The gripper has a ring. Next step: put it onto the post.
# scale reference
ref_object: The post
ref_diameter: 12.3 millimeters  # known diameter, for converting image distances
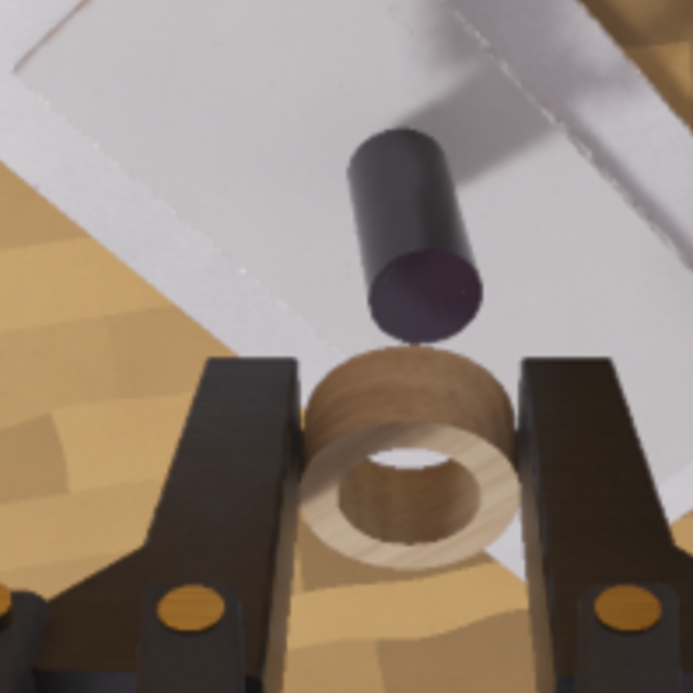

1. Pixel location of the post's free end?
[425, 297]
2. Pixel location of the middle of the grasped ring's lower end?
[409, 420]
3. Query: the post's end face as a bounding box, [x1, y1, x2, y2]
[368, 249, 483, 344]
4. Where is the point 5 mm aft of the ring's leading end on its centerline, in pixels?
[409, 459]
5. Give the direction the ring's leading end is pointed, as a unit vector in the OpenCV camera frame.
[0.00, -0.63, 0.77]
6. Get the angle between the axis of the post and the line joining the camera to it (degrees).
36°
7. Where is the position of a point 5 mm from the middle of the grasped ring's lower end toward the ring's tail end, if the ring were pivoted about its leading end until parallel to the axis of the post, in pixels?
[415, 455]
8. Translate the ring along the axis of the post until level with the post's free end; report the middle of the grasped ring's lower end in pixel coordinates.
[387, 301]
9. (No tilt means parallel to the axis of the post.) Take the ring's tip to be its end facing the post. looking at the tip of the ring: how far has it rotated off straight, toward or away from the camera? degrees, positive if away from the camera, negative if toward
-4°
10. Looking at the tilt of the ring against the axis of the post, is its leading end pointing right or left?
Right
